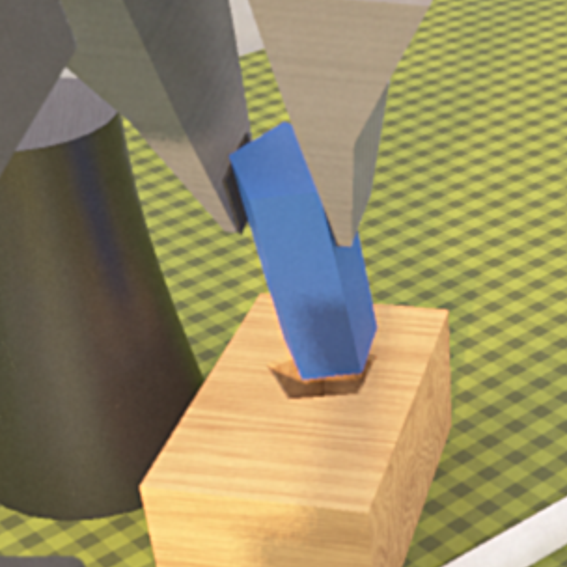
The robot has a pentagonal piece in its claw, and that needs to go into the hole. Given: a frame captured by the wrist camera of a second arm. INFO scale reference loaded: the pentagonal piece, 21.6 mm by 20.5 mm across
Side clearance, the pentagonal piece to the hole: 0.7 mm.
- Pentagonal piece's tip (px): (330,344)
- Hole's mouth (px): (322,369)
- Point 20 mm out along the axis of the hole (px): (314,293)
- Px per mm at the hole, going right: 4.4
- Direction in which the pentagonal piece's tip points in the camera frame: [0.08, 0.56, 0.83]
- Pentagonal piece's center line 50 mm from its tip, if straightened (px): (311,135)
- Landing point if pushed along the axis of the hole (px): (333,368)
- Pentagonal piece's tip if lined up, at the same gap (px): (319,346)
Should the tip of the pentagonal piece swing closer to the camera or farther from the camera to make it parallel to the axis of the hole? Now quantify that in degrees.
Closer, 17.4°
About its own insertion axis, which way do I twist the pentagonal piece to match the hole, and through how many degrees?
Counterclockwise, through 3.3 degrees.
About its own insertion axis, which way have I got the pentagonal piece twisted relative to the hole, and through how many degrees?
Clockwise, through 3.3 degrees.
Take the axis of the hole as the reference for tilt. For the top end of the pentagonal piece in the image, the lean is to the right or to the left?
left
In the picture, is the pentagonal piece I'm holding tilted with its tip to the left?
No
